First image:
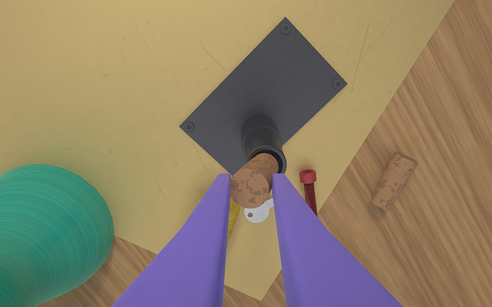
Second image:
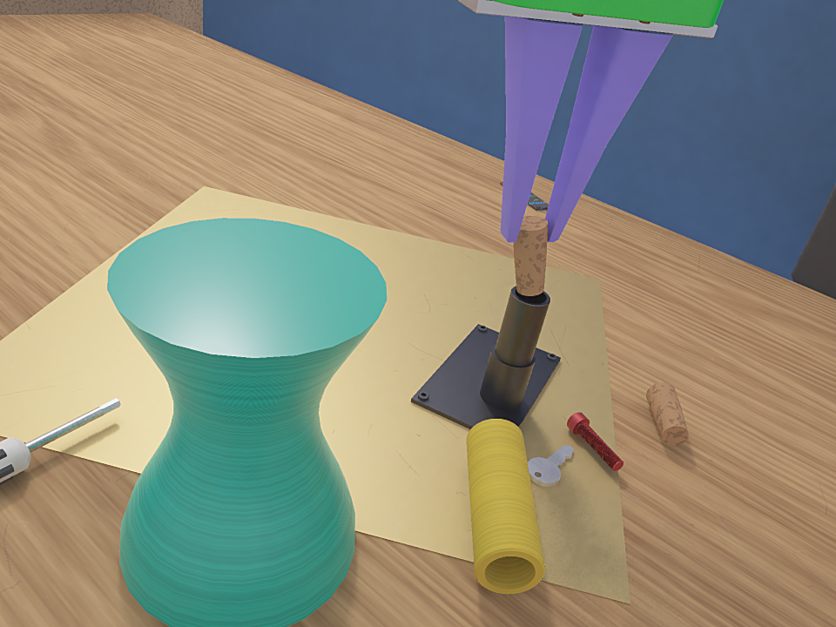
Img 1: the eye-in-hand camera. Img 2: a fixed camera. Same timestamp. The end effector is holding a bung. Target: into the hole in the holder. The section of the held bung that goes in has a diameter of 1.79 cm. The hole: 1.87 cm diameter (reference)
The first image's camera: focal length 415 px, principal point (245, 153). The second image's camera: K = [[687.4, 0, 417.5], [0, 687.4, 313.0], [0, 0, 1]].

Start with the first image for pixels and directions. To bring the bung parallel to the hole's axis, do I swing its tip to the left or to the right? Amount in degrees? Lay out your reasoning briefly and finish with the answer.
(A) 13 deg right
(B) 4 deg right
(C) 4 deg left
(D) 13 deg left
Tip at (264, 166)
30 mm back along its center line: (253, 182)
If it were straight, that would be at (268, 187)
The difference has a component of 13.7 px to the left
At about 2.07 px/mm, that's 13.7 / 2.07 = 6.6 mm
Its rear end leans asin(6.6 / 30) = 13° that way, so its tip points to the right
Final answer: D
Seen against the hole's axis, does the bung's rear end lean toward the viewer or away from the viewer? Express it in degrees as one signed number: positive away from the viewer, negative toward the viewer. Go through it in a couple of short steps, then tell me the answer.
Tip at (264, 166)
30 mm back along its center line: (253, 182)
If it were straight, that would be at (268, 187)
The difference has a component of 7.0 px toward the viewer
At about 1.93 px/mm, that's 7.0 / 1.93 = 3.6 mm
Its rear end leans asin(3.6 / 30) = 7° that way, so its tip points away from the viewer
Final answer: -7
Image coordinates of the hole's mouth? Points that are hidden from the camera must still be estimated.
(266, 165)
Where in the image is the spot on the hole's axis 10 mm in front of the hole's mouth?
(267, 171)
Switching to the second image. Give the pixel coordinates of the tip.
(530, 289)
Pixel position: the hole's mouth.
(530, 294)
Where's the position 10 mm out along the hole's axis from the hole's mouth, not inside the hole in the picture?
(535, 279)
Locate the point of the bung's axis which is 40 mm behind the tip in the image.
(530, 225)
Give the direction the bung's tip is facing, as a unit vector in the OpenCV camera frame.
[0.09, 0.84, 0.53]
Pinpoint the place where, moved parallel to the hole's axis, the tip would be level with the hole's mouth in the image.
(528, 294)
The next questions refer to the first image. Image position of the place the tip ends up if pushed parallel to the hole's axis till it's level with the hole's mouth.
(264, 164)
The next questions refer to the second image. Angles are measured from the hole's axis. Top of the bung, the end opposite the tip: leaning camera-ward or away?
Camera-ward
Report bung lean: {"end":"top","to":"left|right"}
{"end":"top","to":"left"}
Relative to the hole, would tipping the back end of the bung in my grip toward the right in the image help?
Yes
